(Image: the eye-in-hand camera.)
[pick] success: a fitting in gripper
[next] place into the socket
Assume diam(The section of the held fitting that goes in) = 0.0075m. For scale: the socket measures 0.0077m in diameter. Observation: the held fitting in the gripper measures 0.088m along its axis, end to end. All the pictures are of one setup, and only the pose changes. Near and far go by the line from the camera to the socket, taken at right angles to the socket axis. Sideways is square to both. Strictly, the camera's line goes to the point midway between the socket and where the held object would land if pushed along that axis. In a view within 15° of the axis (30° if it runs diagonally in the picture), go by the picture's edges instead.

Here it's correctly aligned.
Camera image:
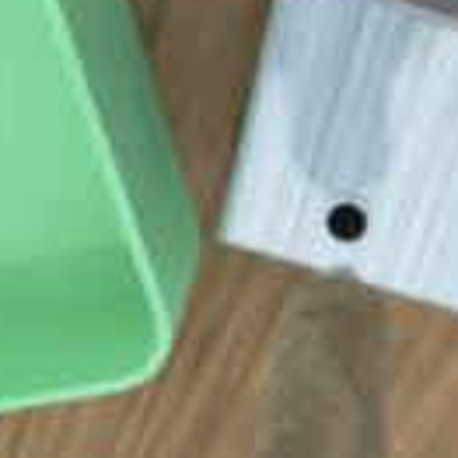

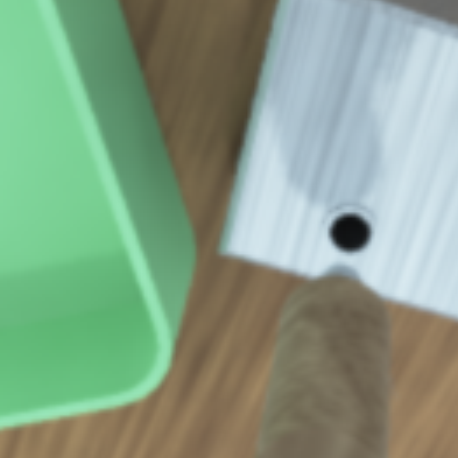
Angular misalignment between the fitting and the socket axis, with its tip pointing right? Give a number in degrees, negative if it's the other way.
2
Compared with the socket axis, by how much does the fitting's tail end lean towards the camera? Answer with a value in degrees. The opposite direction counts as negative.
0
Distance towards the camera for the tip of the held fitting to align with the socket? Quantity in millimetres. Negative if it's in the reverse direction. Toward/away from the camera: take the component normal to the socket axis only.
-0.6
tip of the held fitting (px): (340, 282)
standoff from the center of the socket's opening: 23.0 mm

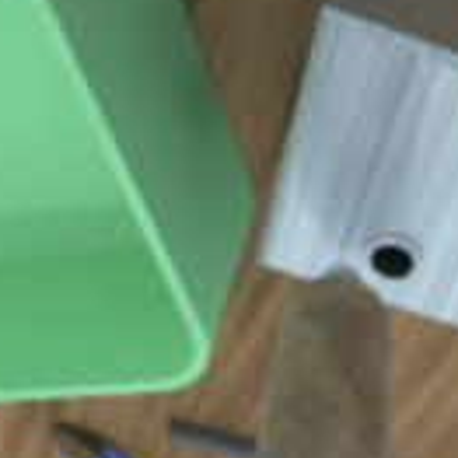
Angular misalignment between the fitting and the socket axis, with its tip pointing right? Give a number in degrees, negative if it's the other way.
-3
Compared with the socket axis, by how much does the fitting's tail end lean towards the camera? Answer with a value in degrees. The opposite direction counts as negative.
18
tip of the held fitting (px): (340, 282)
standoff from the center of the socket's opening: 6.8 mm

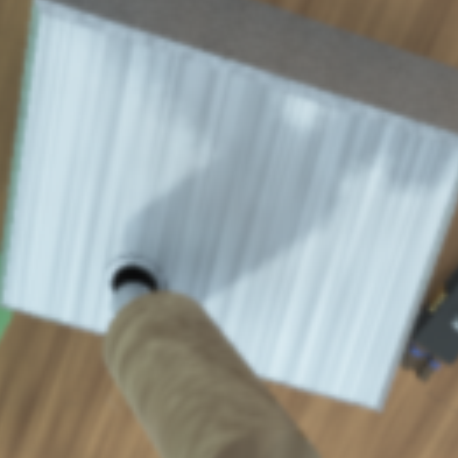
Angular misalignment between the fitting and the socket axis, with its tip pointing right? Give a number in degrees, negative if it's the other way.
-23
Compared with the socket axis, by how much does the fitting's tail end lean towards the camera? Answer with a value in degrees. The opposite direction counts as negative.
13
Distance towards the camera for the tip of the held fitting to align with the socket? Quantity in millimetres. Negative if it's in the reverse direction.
1.4
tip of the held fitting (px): (131, 303)
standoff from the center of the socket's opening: 3.4 mm

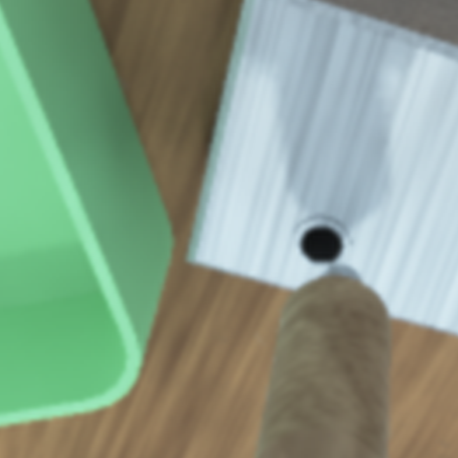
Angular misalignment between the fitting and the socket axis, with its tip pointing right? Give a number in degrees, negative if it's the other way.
1
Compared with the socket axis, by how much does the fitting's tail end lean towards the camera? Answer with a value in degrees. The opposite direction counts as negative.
6
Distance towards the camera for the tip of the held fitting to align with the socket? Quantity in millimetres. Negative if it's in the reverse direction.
-1.2
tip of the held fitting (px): (340, 282)
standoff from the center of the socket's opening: 14.3 mm

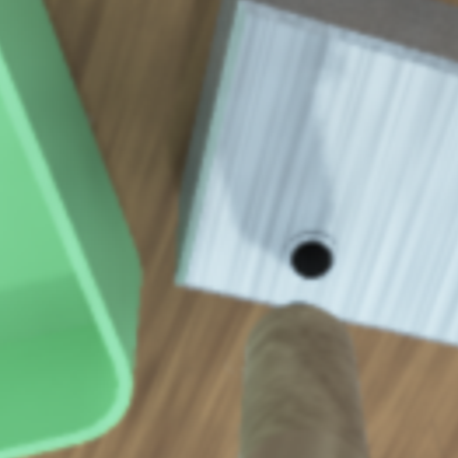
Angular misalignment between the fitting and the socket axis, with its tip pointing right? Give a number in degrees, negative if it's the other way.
1
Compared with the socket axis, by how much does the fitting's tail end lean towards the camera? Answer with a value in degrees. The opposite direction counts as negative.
9
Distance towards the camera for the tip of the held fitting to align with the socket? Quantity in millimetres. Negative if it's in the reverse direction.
3.0
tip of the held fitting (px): (298, 319)
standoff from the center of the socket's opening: 15.9 mm

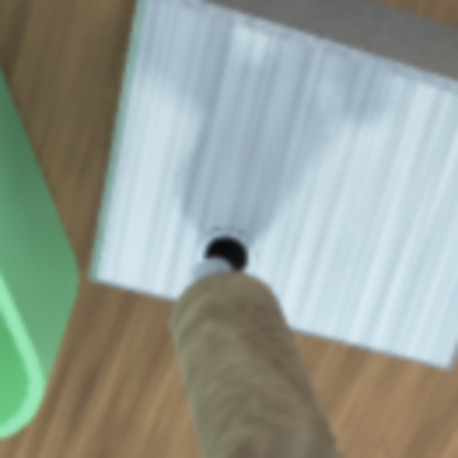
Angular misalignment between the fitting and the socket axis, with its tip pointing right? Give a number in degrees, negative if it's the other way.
-12
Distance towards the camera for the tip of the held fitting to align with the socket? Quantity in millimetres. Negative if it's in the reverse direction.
-1.6
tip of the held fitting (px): (212, 277)
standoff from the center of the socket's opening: 12.2 mm

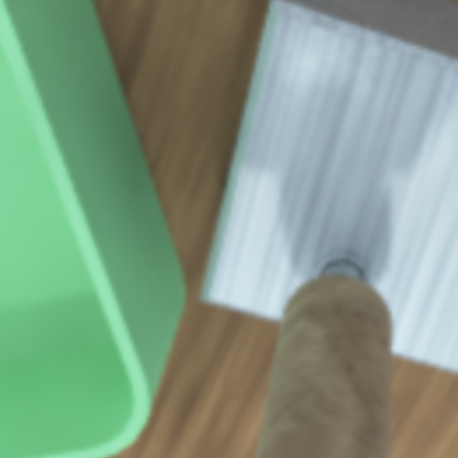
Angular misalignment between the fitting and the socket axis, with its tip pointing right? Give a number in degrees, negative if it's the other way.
0
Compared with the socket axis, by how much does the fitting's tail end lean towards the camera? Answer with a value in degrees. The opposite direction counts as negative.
0
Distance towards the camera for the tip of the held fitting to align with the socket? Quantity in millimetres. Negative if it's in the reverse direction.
0.0
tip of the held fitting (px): (342, 281)
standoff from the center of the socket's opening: 0.2 mm
